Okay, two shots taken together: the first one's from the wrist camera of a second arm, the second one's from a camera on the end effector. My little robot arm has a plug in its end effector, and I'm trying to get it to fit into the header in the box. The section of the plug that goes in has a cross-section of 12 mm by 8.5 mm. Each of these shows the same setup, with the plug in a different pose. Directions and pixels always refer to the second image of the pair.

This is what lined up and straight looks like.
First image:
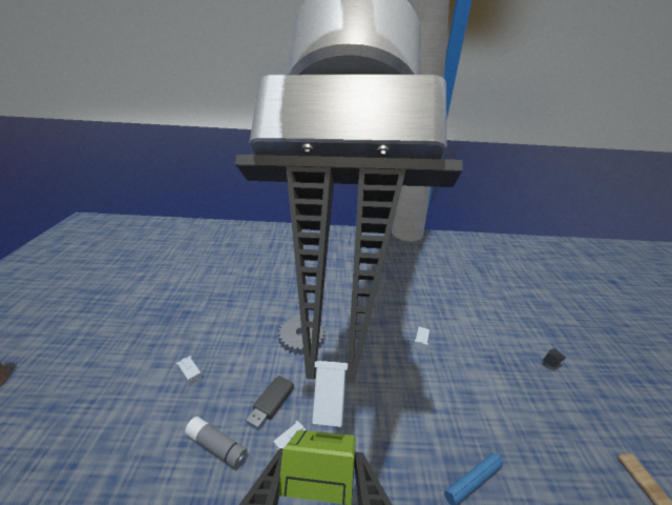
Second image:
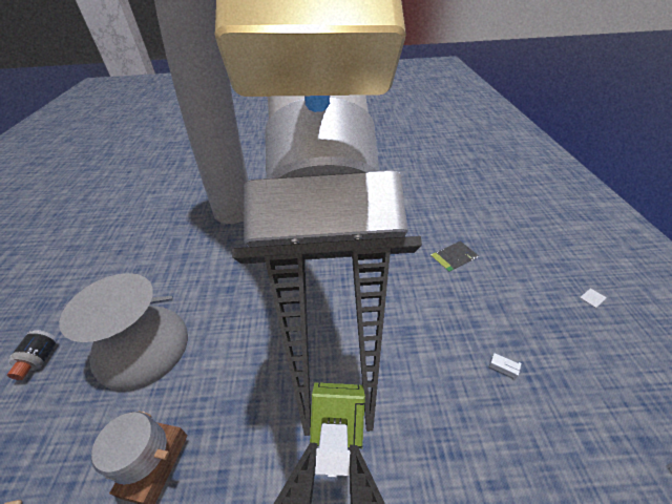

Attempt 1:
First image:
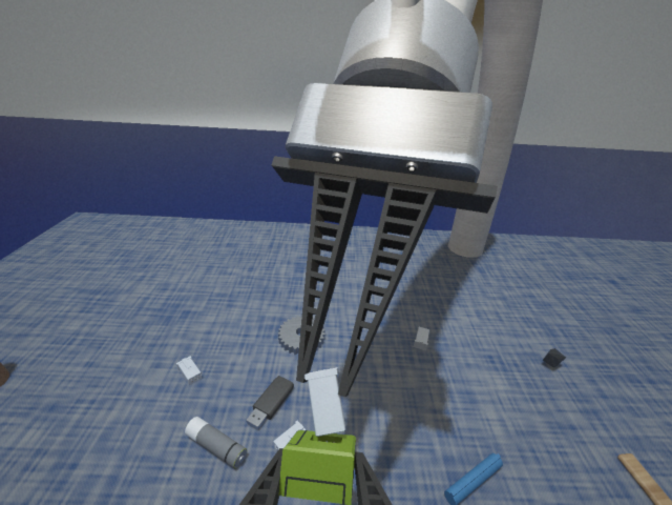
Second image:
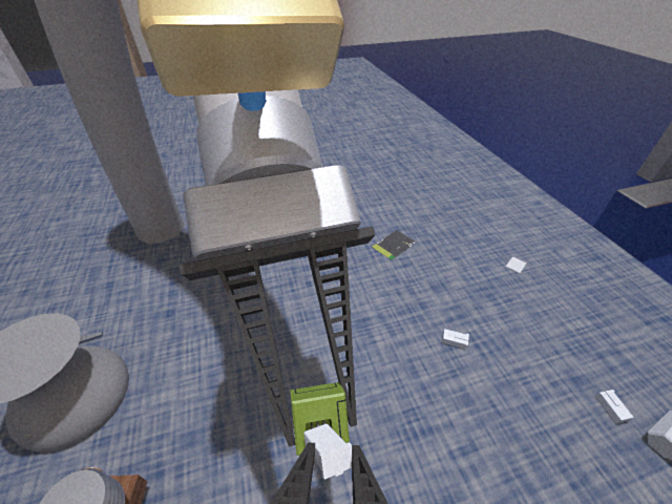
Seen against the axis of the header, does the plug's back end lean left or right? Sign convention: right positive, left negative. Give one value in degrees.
14
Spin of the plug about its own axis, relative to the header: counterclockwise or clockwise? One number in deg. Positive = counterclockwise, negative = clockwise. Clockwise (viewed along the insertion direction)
2
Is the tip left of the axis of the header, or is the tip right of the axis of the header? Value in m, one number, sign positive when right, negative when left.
-0.002
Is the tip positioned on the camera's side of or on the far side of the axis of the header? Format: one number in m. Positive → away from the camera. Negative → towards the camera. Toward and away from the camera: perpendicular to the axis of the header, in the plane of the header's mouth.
0.001
